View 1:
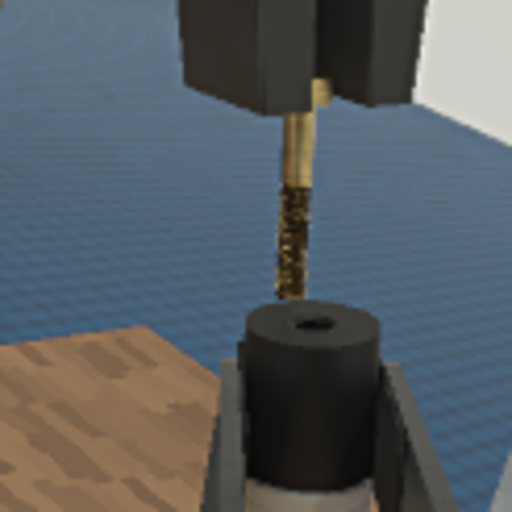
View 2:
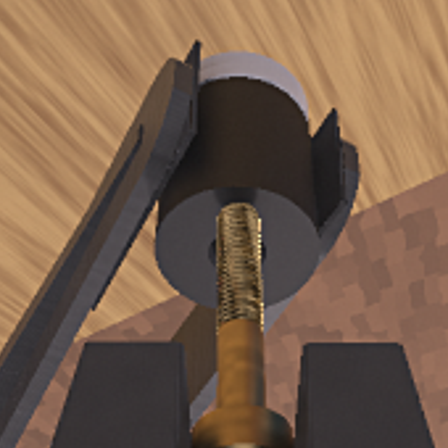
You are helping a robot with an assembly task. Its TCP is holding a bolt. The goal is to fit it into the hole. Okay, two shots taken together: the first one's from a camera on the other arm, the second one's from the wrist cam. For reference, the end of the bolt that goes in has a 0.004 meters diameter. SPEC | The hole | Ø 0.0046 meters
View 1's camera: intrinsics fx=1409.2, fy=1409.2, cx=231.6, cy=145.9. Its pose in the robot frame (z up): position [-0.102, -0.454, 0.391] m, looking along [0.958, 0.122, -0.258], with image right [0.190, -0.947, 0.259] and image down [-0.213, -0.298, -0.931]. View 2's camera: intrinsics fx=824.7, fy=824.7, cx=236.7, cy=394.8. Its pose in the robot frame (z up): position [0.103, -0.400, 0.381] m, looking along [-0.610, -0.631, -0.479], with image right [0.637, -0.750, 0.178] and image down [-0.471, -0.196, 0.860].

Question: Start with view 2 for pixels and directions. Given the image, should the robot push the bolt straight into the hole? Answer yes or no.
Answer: No. Move the bolt 5.8 mm away from the camera. Then guide it straight in.
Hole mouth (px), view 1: (313, 322)
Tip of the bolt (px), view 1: (289, 296)
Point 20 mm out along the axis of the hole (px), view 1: (320, 162)
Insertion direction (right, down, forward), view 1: [-0.03, 0.97, 0.22]
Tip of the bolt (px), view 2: (238, 218)
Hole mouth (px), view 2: (237, 253)
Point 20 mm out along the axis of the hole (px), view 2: (236, 414)
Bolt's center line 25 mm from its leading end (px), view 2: (242, 437)
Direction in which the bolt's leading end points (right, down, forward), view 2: [-0.01, -0.79, 0.61]
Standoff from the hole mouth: 1.5 mm
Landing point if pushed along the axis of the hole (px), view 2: (238, 207)
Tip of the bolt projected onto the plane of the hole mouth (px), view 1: (289, 307)
